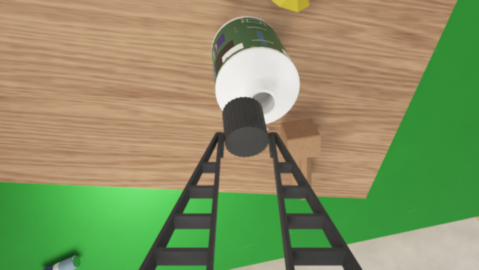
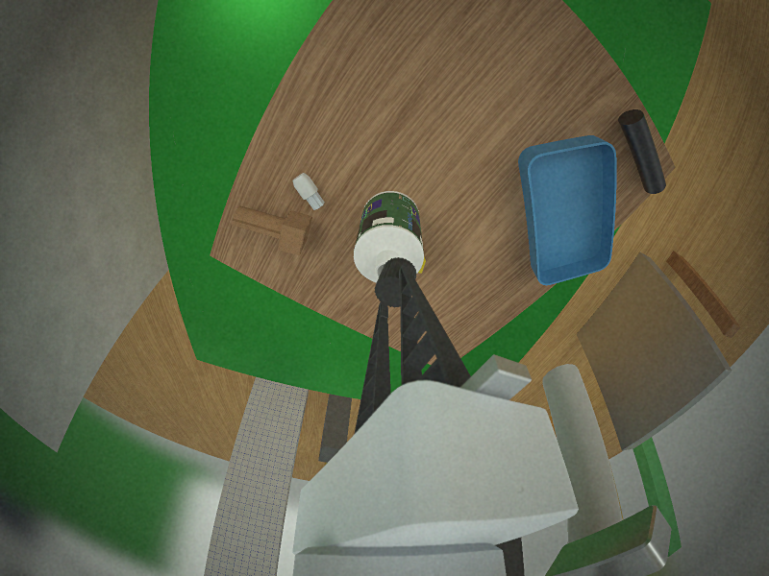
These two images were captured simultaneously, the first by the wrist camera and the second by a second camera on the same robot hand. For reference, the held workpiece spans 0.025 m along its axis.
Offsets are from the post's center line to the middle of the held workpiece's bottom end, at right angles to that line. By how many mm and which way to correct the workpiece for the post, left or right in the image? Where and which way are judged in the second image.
9 mm left

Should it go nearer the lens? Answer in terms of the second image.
No

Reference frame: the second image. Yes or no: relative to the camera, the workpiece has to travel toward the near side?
No

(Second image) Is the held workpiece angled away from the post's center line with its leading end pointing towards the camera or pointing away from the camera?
away

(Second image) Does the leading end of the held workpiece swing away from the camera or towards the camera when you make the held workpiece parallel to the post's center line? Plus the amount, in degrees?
5° towards

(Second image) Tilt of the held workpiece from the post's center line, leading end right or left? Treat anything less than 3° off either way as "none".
right

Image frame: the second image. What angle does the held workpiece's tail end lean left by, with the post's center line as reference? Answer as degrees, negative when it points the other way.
+10
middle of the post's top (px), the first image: x=262, y=103
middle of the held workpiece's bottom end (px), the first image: x=242, y=112
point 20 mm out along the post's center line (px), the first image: x=267, y=119
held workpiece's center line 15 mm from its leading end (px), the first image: x=245, y=129
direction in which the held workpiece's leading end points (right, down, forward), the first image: [-0.10, -0.71, 0.70]
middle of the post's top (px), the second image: x=387, y=272
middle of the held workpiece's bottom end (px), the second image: x=399, y=272
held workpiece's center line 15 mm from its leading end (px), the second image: x=395, y=283
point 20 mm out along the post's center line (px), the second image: x=386, y=289
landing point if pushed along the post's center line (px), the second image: x=399, y=260
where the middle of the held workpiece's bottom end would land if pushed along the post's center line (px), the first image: x=239, y=100
